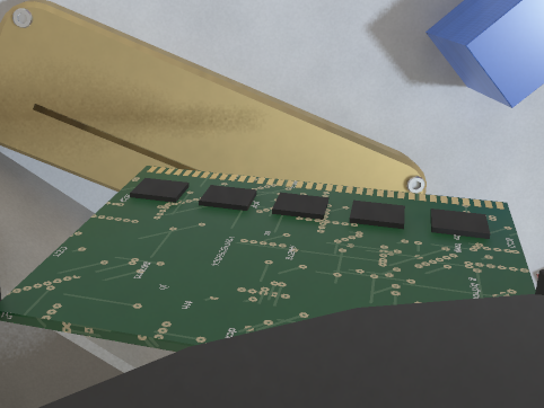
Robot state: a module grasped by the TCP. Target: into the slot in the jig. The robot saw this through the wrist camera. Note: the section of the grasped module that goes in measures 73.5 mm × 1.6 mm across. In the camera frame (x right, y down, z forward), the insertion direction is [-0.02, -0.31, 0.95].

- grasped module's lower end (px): [314, 185]
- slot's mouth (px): [157, 156]
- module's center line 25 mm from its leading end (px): [295, 235]
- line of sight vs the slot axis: 17°
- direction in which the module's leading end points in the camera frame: [0.29, -0.33, 0.90]
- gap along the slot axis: 53.6 mm
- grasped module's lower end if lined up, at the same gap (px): [150, 229]
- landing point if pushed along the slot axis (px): [278, 123]
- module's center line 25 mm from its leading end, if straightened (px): [341, 232]
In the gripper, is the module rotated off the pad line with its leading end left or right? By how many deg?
right, 17°
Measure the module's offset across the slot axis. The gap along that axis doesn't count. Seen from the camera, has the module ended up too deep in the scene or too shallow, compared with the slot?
Too shallow
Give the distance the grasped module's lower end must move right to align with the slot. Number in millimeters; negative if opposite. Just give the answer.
-35.2
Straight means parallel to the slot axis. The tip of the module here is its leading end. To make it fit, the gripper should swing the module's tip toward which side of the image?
Left
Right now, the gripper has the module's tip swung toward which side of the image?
Right
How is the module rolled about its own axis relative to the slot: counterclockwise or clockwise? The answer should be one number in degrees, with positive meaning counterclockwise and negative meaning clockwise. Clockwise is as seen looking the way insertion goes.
23
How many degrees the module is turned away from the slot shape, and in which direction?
23° counterclockwise
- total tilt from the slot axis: 18°
